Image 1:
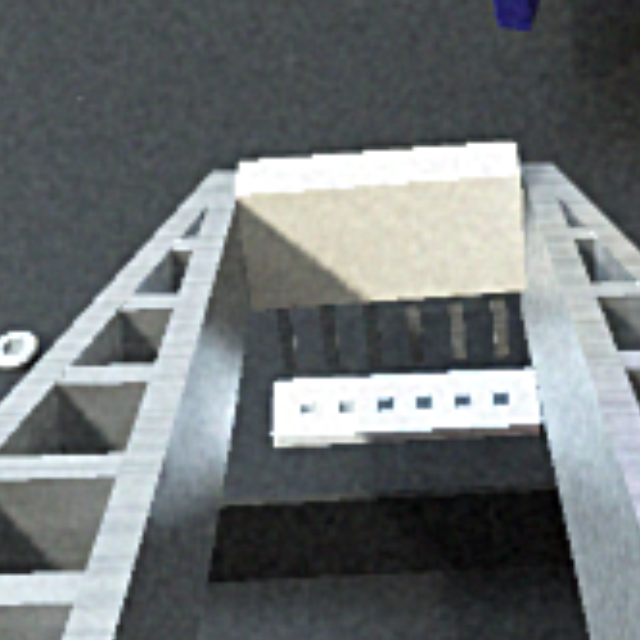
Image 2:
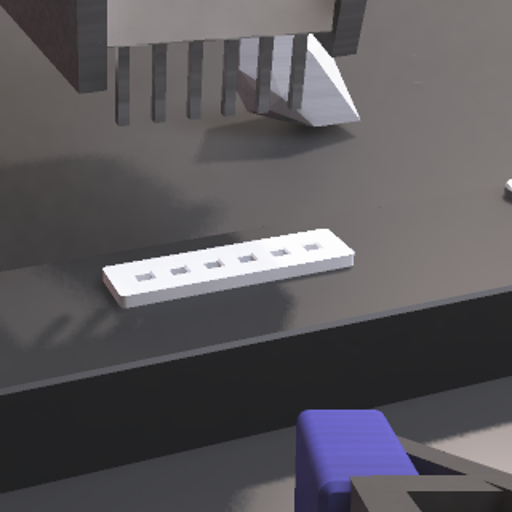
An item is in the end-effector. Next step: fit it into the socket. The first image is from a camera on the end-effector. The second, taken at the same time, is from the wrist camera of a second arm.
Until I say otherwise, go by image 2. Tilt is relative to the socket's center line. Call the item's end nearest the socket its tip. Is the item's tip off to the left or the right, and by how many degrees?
The left, 3°
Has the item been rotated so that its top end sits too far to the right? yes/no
yes
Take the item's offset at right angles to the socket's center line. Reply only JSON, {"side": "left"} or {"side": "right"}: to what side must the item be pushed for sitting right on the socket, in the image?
{"side": "right"}
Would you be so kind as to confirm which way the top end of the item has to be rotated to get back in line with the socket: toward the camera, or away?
Away
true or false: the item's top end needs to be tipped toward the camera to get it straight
false
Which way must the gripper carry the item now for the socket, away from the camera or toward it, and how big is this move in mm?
Toward the camera, 9.3 mm.
